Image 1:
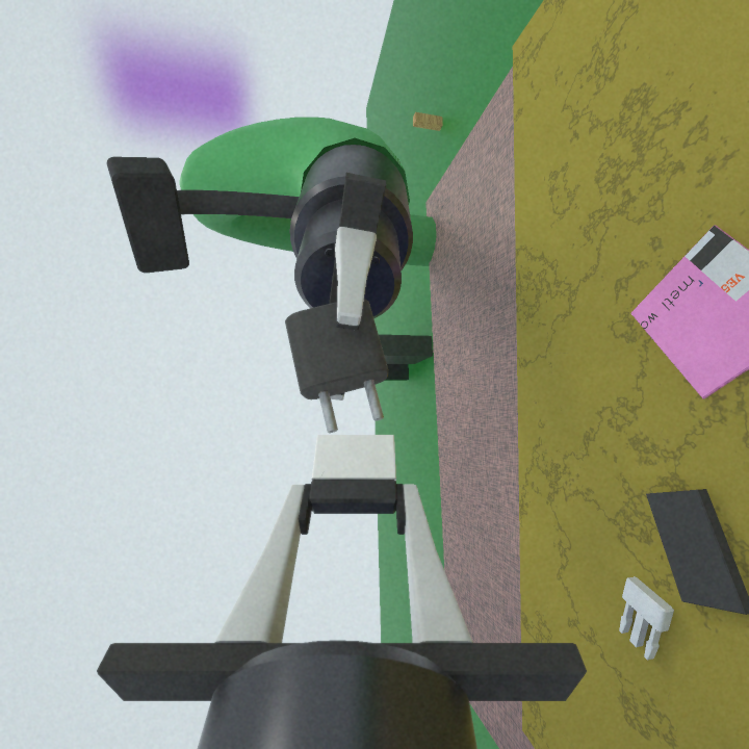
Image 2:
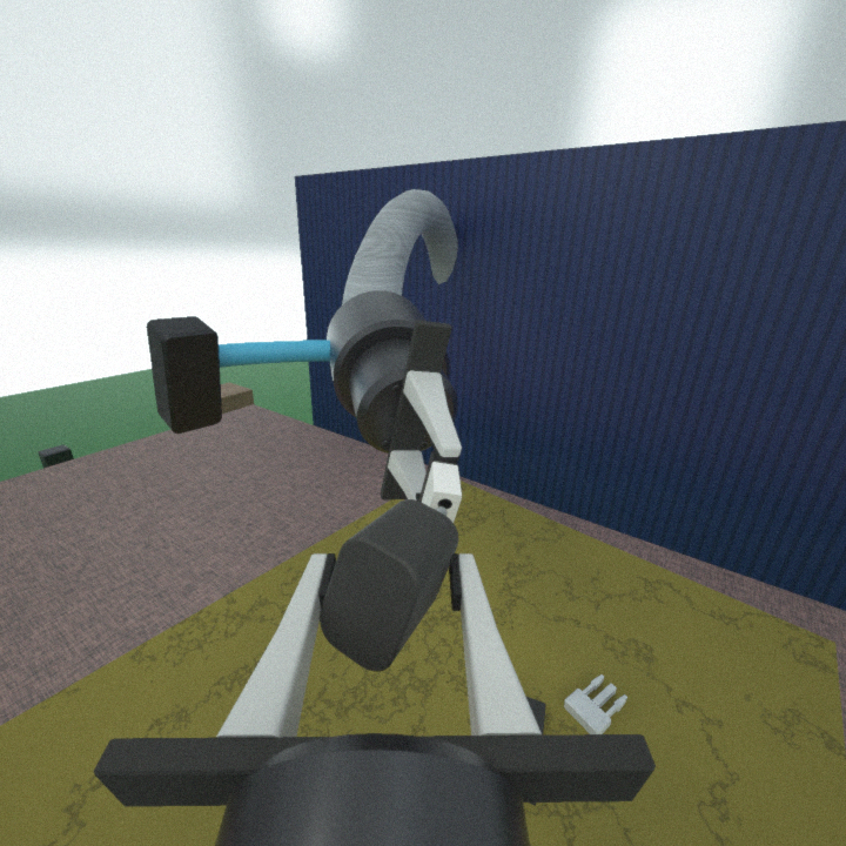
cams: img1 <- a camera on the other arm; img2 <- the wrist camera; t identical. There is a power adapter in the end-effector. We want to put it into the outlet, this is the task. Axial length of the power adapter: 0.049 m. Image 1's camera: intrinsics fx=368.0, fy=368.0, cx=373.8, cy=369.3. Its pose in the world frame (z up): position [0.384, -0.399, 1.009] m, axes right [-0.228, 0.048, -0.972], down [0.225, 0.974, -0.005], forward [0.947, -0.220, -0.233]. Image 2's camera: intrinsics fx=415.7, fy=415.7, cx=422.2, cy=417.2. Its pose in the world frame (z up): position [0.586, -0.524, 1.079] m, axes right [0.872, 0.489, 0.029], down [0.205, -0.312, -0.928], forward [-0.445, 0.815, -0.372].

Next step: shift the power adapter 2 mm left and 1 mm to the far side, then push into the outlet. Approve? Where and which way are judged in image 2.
Not yet. That move goes the wrong way. Tilt the power adapter's rear end 23° right and 23° to the far side, pivoting on its leading end. Turn it 4° counterclockwise, as seen from its rear end. Shift the power adapter 2 mm right and 1 mm to the far side. Then slide it straight in.
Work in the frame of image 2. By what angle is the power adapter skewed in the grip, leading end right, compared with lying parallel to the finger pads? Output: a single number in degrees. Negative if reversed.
24
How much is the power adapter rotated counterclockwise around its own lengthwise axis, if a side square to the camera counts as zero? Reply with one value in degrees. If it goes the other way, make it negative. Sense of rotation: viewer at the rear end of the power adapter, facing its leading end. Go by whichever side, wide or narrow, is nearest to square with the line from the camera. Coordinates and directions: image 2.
19
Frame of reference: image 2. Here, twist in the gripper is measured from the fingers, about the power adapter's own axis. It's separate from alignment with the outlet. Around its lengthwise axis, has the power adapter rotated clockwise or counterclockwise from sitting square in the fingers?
Clockwise
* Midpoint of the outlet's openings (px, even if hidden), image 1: (356,442)
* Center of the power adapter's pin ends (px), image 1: (356,425)
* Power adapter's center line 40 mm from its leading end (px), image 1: (333,335)
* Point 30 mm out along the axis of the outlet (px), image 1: (358,385)
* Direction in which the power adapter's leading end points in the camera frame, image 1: [0.26, 0.93, -0.25]
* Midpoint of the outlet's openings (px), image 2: (439,522)
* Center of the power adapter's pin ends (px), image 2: (433,533)
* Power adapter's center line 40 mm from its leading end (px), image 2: (381,589)
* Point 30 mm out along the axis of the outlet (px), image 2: (443,590)
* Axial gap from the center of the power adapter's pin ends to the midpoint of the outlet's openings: 6 mm
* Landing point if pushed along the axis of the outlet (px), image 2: (433,521)
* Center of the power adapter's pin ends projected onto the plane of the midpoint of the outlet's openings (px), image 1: (355,439)
